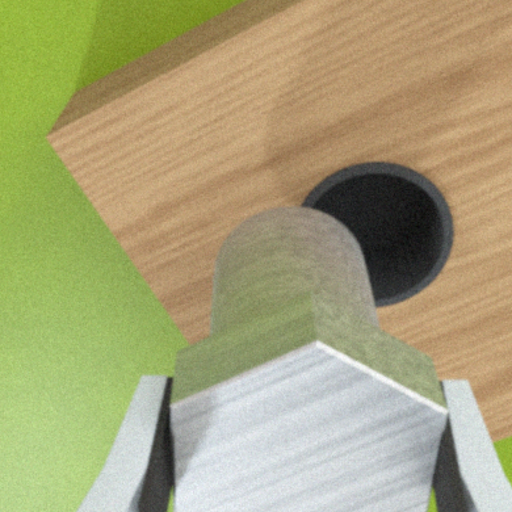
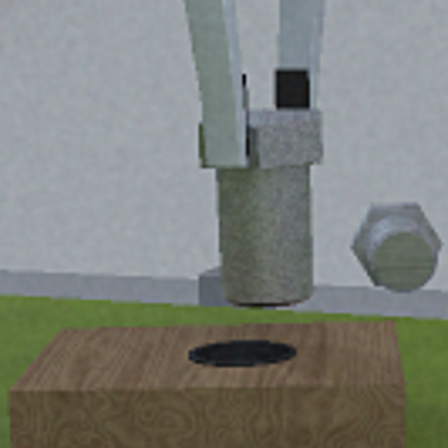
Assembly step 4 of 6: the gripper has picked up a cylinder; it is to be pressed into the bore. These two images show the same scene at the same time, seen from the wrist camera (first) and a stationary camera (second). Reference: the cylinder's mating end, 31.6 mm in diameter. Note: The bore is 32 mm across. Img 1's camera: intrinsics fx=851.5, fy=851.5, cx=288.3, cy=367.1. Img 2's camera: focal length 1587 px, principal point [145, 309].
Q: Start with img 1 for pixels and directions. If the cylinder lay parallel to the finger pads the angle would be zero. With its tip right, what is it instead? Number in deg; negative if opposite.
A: -4

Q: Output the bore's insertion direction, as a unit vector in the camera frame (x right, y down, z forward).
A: [0.01, -0.59, 0.81]

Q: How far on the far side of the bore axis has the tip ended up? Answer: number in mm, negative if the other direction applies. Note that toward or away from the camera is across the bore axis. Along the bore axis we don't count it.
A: -2

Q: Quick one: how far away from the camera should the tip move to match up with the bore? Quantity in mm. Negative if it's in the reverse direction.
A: 2

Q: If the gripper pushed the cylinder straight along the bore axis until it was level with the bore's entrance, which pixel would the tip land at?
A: [290, 238]

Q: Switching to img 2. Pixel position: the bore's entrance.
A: [241, 351]

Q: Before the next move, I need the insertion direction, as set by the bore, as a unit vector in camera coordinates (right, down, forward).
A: [0.05, 0.98, 0.19]

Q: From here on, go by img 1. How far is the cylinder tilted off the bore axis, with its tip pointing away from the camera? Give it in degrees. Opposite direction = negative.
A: 1

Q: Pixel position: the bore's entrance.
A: [373, 240]

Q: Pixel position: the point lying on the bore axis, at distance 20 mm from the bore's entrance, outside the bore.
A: [379, 285]

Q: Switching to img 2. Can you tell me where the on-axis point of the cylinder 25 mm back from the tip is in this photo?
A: [265, 226]

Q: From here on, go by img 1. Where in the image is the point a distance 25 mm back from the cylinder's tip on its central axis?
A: [294, 336]

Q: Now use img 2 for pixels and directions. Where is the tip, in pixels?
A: [268, 298]

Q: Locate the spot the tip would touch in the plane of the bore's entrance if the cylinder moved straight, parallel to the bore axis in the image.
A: [269, 340]

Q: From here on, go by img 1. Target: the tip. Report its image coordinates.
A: [289, 271]

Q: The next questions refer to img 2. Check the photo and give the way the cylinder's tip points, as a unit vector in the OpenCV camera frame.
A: [0.06, 0.97, 0.24]

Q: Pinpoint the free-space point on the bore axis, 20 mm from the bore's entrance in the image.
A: [239, 292]
